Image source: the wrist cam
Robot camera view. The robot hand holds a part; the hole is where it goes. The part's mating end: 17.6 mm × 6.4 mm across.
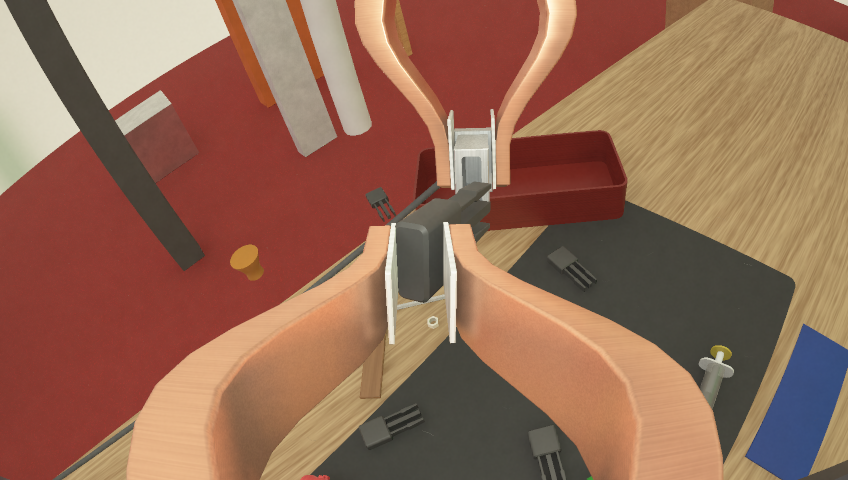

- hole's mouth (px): (472, 181)
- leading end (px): (481, 204)
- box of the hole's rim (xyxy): [461, 156, 482, 205]
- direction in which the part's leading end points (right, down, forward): [0.46, -0.36, 0.81]
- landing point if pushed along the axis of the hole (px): (482, 195)
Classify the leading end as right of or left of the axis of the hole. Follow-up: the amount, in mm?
right, 3.8 mm
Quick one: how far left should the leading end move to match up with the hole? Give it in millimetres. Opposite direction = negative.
+3.8
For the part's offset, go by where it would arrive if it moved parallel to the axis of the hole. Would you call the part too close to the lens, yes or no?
No
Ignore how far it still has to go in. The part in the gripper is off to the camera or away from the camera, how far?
Away from the camera, 5.2 mm.
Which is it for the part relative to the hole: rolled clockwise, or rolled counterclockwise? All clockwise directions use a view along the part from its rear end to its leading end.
clockwise
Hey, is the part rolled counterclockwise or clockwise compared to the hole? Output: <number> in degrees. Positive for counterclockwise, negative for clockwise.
-2.6
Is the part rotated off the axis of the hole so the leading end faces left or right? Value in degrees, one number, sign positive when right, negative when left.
+20.0
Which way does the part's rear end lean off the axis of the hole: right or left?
left
